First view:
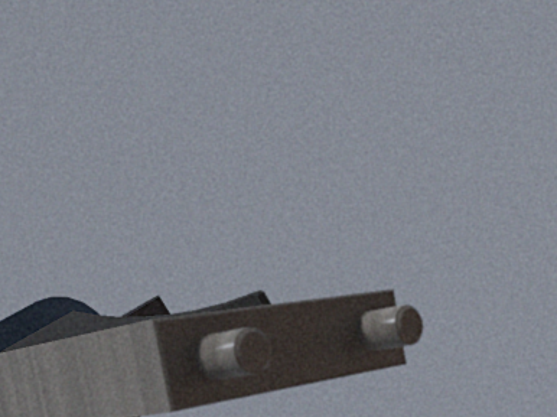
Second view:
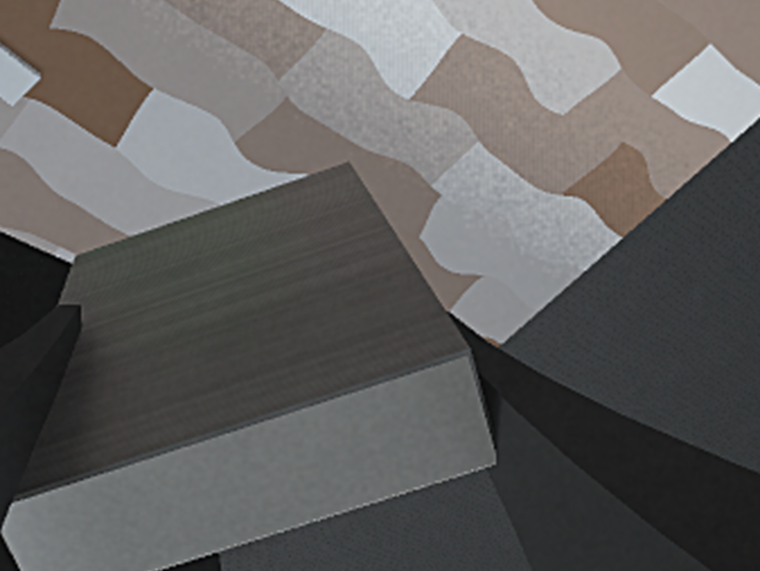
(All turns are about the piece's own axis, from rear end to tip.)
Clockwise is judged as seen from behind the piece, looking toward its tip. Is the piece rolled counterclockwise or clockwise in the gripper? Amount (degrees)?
20° counterclockwise

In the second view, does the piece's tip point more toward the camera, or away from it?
away

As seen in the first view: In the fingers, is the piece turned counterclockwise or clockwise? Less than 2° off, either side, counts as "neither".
clockwise

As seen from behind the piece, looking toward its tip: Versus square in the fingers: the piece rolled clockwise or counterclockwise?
counterclockwise

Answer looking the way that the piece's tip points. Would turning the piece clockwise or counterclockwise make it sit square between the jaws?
clockwise
